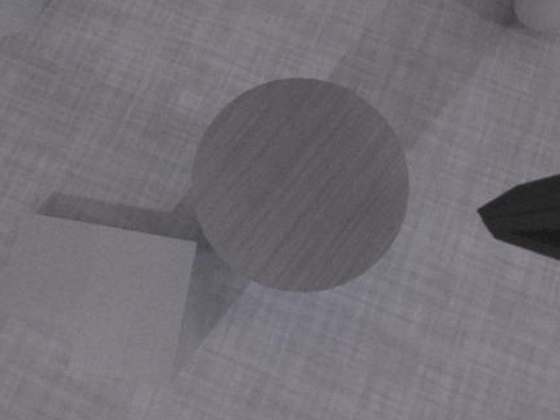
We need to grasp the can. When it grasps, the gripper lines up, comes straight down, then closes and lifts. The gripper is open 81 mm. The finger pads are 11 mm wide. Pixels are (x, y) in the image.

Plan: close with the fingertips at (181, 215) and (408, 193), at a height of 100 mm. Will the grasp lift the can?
Yes
